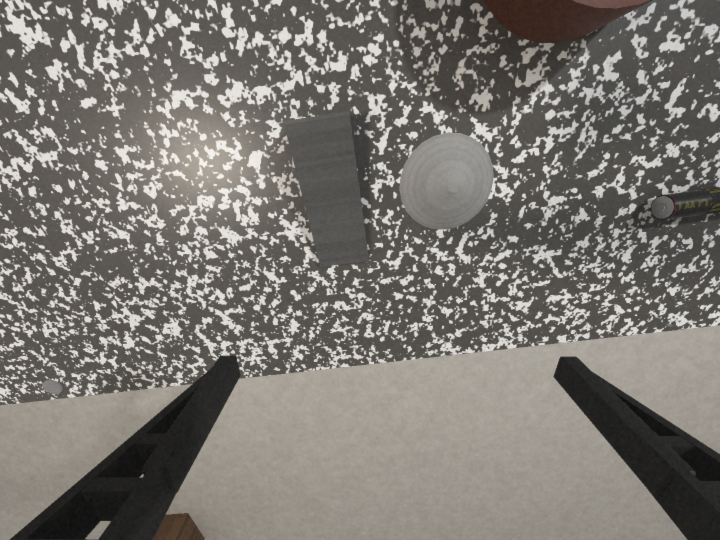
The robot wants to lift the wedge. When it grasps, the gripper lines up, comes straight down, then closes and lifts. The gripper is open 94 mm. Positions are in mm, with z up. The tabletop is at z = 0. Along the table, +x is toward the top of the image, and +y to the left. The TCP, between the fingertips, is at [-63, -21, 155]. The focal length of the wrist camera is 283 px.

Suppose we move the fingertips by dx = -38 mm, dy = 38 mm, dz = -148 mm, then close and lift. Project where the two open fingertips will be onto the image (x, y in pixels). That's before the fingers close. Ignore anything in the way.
[272, 277] and [385, 277]

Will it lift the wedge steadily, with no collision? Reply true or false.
false

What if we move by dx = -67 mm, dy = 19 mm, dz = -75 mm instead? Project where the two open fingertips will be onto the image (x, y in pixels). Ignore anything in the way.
[274, 365] and [422, 365]

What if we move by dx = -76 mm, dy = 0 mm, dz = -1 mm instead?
[271, 509] and [502, 511]
